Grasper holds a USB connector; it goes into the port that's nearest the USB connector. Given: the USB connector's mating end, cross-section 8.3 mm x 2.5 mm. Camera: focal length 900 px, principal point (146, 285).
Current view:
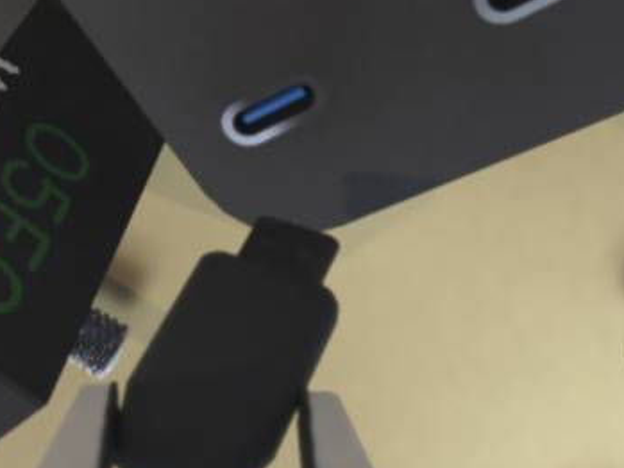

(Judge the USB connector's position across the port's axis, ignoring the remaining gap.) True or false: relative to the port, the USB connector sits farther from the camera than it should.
True
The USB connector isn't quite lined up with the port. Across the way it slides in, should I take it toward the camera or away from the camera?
toward
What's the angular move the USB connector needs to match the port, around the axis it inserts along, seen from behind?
34 degrees counterclockwise
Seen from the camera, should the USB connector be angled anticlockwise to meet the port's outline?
Yes
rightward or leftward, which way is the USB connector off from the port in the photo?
rightward
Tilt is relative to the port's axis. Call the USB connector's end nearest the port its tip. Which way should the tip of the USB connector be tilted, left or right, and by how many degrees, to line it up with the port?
Left, 17 degrees
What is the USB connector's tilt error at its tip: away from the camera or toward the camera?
The tip is off by 12° toward the camera.
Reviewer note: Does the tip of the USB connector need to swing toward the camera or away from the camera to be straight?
The tip needs to swing 12° away from the camera.
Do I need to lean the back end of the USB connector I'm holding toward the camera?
Yes.
